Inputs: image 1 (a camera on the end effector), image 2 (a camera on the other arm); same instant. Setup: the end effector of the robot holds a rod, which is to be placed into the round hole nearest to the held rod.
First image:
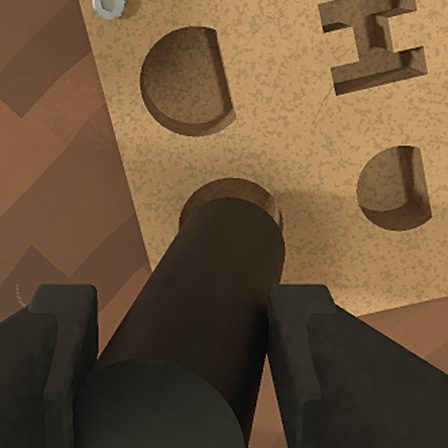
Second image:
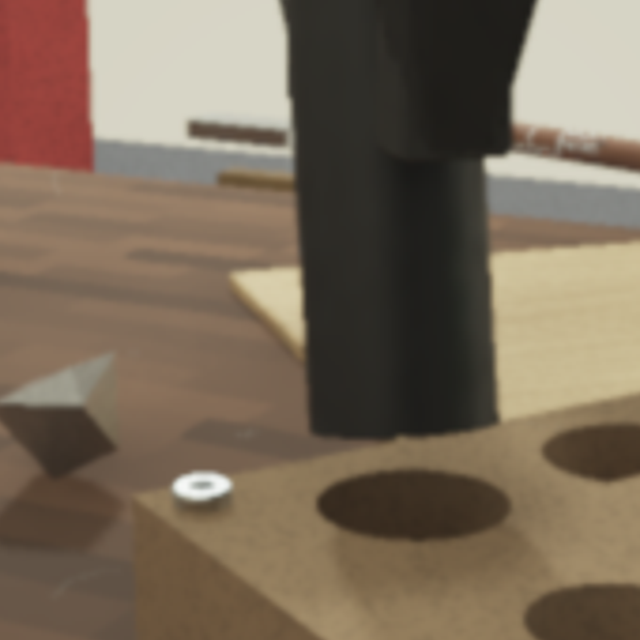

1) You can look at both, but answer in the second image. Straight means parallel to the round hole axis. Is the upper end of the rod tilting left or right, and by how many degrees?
Left, 4 degrees
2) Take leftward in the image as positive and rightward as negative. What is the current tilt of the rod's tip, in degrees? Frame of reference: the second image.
-4°
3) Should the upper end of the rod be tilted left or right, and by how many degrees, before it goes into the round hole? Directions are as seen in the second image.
Right, 4 degrees
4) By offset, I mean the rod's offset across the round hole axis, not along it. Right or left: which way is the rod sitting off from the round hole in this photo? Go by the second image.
left
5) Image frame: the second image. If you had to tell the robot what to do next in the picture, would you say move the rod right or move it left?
I'd say move it right.
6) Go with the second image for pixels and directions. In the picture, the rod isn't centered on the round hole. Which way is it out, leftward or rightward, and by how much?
Leftward, 1.0 mm
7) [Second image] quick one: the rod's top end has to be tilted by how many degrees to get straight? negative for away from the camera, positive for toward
+12°
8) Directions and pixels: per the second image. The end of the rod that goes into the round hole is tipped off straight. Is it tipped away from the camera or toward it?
toward
